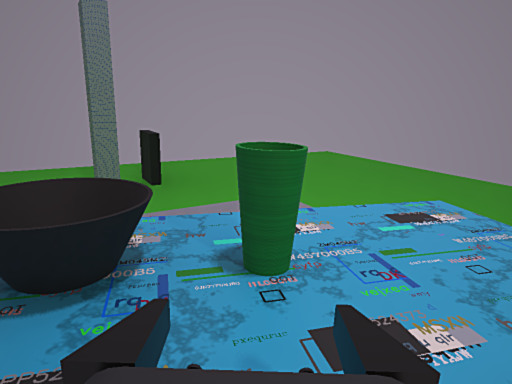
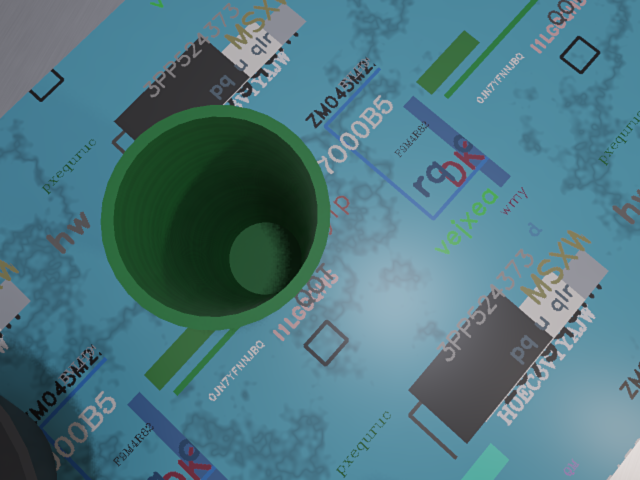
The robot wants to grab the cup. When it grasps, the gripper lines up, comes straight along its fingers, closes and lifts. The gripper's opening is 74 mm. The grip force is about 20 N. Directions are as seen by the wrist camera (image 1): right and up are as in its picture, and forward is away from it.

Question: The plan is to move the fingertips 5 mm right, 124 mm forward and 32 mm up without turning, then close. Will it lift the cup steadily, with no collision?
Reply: No.

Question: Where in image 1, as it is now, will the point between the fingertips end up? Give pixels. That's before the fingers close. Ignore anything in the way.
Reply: (260, 220)

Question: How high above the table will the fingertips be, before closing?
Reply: 55 mm

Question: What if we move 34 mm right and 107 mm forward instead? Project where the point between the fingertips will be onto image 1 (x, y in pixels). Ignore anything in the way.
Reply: (297, 264)

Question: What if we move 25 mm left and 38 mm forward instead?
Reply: (208, 290)

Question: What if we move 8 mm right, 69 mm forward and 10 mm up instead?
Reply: (265, 262)

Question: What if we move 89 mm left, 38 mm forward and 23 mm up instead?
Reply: (94, 250)
